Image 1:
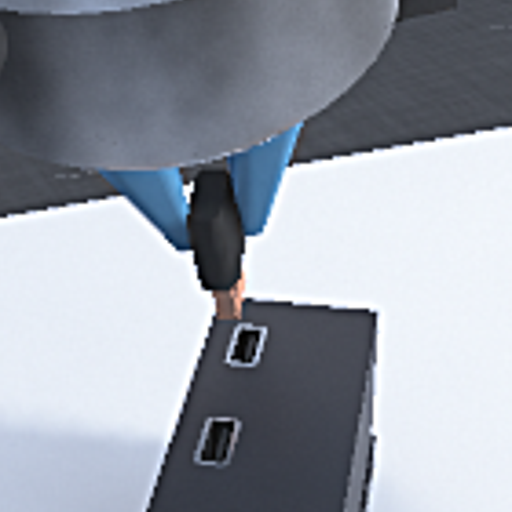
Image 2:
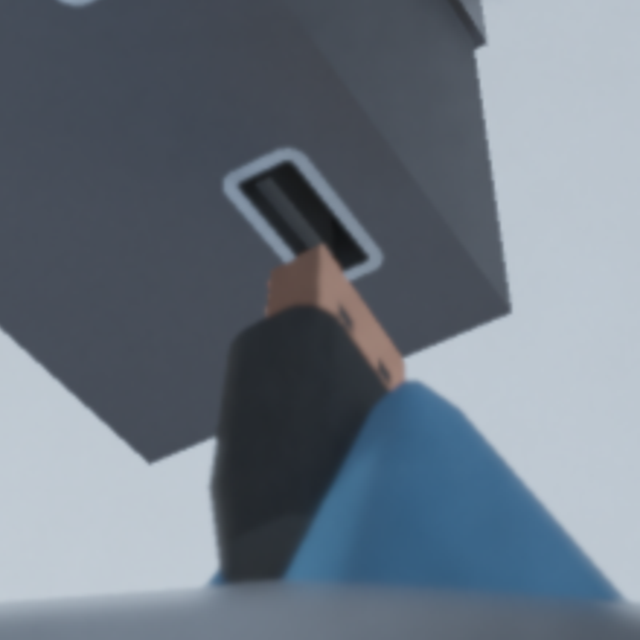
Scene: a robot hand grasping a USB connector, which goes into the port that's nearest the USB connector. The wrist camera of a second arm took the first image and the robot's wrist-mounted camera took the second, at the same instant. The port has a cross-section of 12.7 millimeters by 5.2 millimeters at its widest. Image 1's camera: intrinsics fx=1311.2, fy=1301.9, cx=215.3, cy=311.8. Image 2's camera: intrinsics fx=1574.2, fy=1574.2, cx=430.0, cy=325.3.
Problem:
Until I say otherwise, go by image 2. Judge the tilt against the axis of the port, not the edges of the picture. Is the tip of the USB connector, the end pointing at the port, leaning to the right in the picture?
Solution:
Yes
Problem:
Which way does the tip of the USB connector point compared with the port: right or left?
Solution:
Right
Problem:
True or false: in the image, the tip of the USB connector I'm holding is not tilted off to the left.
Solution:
True
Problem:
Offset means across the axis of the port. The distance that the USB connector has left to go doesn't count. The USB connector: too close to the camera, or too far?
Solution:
Too close
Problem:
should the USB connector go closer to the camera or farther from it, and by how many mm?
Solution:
farther from the camera, 2 mm
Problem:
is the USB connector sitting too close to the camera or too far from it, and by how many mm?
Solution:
too close to the camera, 2 mm
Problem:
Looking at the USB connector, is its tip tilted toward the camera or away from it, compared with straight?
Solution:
away
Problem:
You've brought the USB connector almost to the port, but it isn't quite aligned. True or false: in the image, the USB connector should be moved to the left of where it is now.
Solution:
True
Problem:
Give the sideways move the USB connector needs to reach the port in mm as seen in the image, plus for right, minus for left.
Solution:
-2 mm
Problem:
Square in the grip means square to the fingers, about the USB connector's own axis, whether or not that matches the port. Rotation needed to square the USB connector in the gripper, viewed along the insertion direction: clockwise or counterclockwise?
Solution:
Counterclockwise
